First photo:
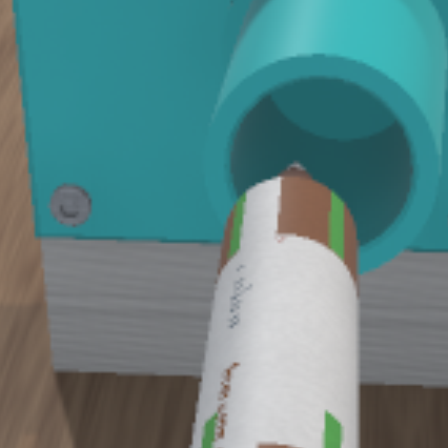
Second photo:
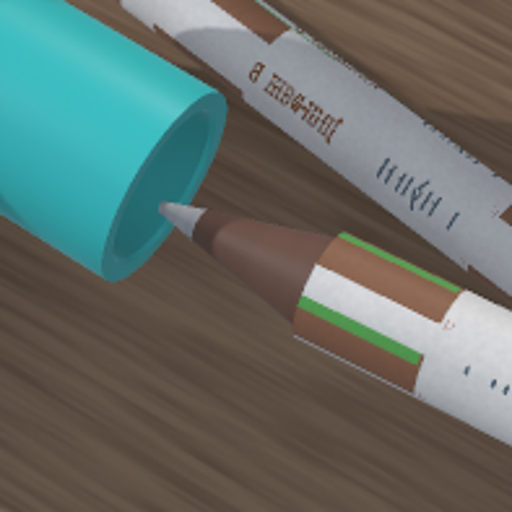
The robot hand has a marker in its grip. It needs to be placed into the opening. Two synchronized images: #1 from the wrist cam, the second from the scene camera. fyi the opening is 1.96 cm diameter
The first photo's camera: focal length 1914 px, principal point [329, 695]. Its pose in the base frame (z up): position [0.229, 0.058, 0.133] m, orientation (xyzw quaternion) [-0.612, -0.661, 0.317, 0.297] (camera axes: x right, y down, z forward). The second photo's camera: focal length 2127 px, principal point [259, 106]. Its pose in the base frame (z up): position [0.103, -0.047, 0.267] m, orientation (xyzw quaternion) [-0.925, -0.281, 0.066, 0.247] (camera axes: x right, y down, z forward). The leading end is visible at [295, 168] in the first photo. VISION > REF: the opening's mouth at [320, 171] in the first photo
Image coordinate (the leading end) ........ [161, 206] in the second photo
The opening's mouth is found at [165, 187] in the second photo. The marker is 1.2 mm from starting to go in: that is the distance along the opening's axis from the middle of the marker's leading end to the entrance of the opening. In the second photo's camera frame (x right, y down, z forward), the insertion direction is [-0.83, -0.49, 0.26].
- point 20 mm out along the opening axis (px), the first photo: [304, 253]
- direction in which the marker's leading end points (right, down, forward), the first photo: [0.01, -0.57, 0.82]
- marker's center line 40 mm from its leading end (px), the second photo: [474, 360]
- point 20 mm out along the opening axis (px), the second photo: [311, 275]
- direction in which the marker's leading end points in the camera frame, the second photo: [-0.87, -0.40, 0.29]
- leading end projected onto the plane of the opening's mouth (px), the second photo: [152, 201]
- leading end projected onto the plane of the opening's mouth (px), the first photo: [296, 164]
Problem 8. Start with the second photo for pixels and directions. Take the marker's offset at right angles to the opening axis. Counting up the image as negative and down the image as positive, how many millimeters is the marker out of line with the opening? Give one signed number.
+2.1 mm
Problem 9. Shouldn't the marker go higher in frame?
Yes
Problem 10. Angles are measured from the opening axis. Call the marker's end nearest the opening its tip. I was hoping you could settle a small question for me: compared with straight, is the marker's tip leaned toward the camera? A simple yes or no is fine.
No
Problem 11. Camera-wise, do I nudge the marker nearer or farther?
farther
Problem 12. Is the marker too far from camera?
No
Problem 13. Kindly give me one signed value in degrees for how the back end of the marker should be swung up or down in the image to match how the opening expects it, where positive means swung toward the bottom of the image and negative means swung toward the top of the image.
+5°
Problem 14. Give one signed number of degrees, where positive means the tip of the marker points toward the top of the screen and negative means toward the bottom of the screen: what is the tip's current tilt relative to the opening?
-5
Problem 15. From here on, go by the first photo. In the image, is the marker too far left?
Yes
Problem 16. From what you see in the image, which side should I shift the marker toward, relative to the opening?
The right
